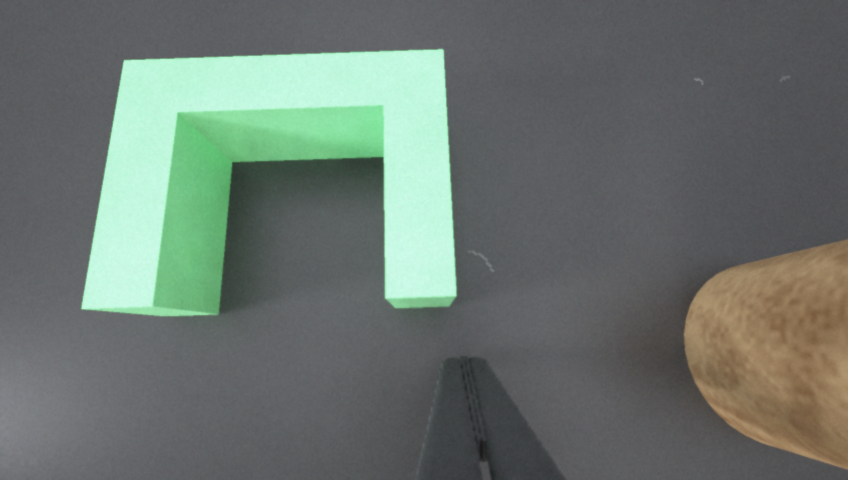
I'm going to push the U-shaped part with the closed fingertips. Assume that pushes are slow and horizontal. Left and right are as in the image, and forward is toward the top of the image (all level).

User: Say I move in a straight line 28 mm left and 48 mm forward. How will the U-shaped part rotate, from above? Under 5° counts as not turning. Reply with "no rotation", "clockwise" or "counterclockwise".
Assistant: counterclockwise

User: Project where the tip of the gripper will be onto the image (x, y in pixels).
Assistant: (368, 199)

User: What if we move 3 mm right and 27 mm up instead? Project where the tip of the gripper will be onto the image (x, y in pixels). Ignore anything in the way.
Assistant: (488, 371)

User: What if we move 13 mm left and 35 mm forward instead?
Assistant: (418, 241)
